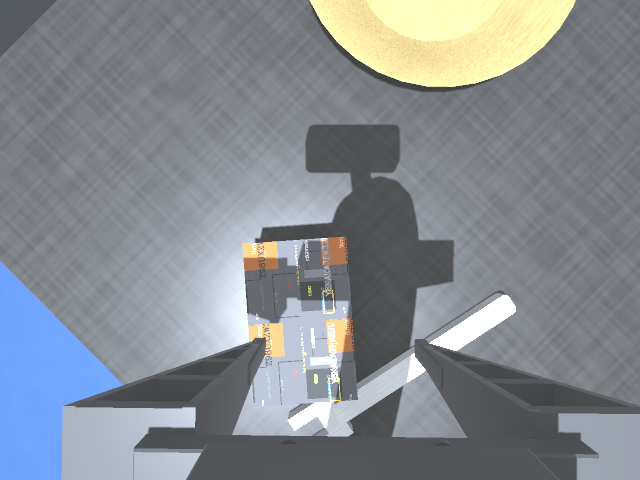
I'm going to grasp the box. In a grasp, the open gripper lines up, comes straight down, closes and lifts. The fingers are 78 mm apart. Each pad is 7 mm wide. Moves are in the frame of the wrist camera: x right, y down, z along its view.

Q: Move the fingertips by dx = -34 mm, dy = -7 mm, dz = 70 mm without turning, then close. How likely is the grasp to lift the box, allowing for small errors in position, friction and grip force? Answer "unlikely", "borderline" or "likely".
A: unlikely
